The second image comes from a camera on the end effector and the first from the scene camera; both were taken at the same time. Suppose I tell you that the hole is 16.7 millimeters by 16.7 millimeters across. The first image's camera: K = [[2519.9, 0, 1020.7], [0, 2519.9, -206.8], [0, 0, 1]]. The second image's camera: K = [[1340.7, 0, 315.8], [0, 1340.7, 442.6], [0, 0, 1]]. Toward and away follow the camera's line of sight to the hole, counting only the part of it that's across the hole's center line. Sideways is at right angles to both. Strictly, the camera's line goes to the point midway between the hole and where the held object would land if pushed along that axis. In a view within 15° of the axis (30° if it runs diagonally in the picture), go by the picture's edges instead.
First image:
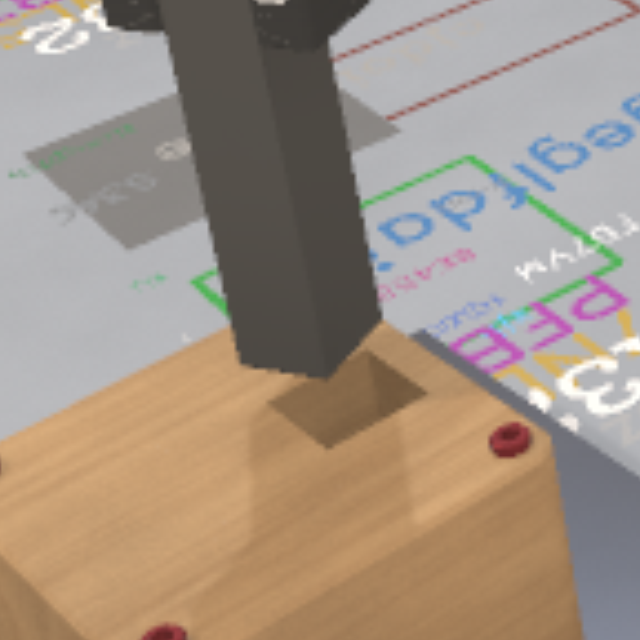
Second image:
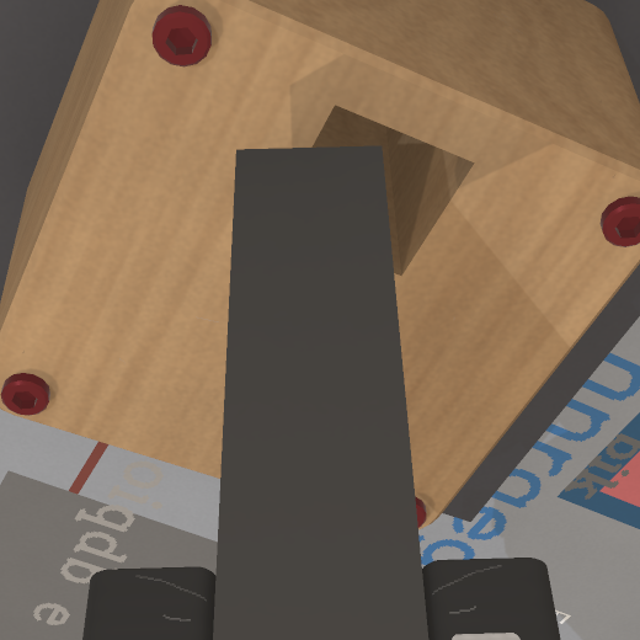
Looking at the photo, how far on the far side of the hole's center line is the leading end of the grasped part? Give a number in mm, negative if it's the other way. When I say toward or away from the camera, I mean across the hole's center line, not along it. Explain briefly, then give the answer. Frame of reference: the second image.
The second image: leading end at (310, 202), hole at (370, 195)
The first image: leading end at (313, 347), hole at (347, 398)
Let g be the gap along the axis, d the offset away from the second image's camera, and s the offset to the right in the second image
s ≈ -6.4 mm
In the second image it looks 0.2 mm out along the axis: 0.56 g + 0.83 d + 0.03 s = 0.2
In the first image it looks 8.2 mm out along the axis: 0.83 g - 0.46 d - 0.33 s = 8.2
Solving: g = 5.5 mm, d = -3.3 mm
Final answer: -3.3

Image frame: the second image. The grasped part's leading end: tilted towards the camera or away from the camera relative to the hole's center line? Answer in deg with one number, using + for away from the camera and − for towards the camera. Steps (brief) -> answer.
If it were straight, the grasped part would be seen about 34° from end-on
It's seen about 34° from end-on
Its back end leans 34 - 34 = 0°
Final answer: 0

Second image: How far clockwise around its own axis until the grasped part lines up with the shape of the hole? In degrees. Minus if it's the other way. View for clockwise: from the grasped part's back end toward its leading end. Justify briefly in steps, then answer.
Across its leading end, its midline runs from (250, 204) to (370, 201)
Matched to the hole, that would run from (255, 181) to (364, 223)
So it's rolled about 27° counterclockwise
Final answer: +27

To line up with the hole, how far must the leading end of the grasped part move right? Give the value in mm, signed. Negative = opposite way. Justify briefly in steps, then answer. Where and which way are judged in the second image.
Leading end at (310, 202), hole at (370, 195)
Gap along the axis ≈ 5.5 mm
Pushed straight in, it lands at (309, 173)
Its miss has a component of 59.0 px left
Scale that way ≈ 9.22 px/mm
Offset = 59.0 / 9.22 = 6.4 mm
Final answer: +6.4
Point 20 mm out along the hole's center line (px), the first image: (324, 281)
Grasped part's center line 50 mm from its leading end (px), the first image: (249, 44)
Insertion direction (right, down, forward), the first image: [0.06, 0.92, 0.40]
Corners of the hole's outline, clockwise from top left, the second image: (334, 104), (474, 162), (401, 276), (269, 226)
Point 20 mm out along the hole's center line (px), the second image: (379, 310)
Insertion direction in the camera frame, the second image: [-0.02, -0.70, 0.71]
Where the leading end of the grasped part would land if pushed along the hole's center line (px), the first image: (319, 379)

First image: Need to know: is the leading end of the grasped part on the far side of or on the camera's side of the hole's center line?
Far side
